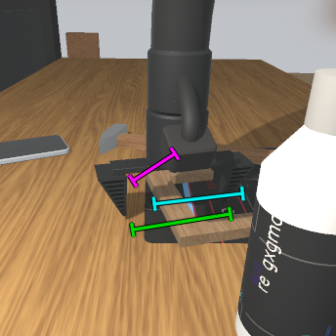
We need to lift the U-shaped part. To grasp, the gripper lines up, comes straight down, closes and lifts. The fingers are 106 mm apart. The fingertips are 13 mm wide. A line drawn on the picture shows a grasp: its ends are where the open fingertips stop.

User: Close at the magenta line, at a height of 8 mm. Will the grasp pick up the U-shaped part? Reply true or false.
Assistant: false
